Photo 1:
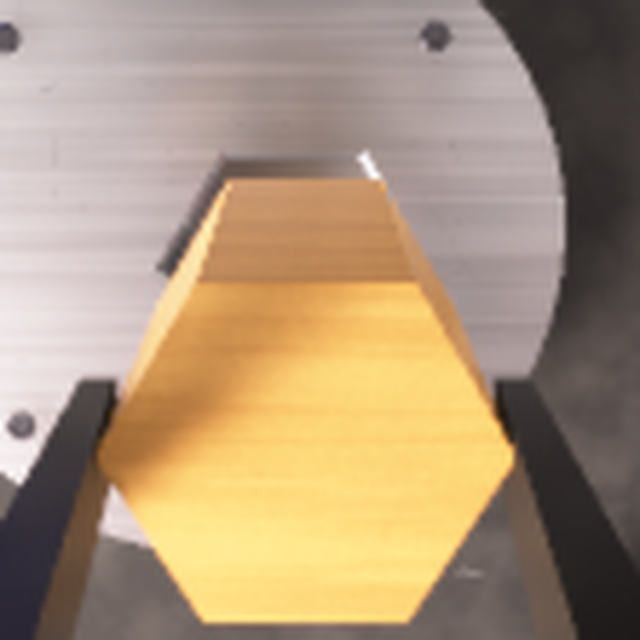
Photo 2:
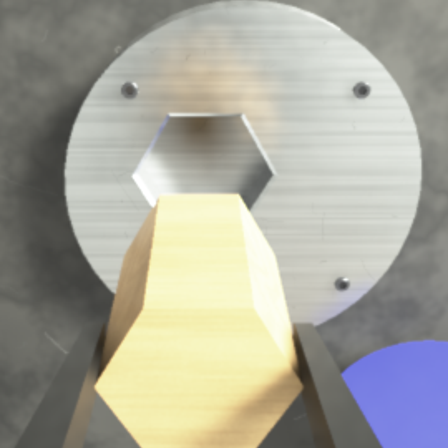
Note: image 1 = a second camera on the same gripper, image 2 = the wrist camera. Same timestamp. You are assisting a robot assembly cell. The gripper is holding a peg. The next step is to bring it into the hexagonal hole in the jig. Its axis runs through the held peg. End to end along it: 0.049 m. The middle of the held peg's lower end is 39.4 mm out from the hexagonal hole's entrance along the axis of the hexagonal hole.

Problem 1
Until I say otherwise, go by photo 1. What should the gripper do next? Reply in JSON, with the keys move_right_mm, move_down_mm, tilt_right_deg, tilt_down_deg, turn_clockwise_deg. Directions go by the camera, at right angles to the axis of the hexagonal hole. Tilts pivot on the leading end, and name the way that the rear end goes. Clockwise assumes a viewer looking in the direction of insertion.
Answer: {"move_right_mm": -1.7, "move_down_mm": 5.2, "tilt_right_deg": 0, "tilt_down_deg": 0, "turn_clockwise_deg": 0}
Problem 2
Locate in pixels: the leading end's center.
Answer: (305, 306)
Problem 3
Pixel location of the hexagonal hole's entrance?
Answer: (293, 272)
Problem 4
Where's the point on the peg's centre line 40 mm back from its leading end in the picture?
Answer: (305, 424)
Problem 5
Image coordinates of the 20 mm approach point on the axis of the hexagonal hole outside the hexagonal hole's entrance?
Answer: (292, 307)
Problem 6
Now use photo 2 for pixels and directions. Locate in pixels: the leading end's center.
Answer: (199, 255)
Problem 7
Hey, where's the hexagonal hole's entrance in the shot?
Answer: (205, 175)
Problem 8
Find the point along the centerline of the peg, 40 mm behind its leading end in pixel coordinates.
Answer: (199, 356)
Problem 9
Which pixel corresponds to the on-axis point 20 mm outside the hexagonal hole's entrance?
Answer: (206, 202)
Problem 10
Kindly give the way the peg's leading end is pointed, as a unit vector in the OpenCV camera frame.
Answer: [0.00, -0.43, 0.90]
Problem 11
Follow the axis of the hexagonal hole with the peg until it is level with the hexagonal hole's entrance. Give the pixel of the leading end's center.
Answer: (199, 193)
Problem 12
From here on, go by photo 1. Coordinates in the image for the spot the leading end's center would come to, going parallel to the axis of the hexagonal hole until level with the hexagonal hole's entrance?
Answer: (305, 236)
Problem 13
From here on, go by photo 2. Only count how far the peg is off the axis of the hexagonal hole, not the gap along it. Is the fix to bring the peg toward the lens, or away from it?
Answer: Toward the lens, 5.2 mm.
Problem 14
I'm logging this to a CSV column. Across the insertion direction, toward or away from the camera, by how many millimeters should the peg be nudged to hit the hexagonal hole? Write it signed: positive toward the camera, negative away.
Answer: 5.2
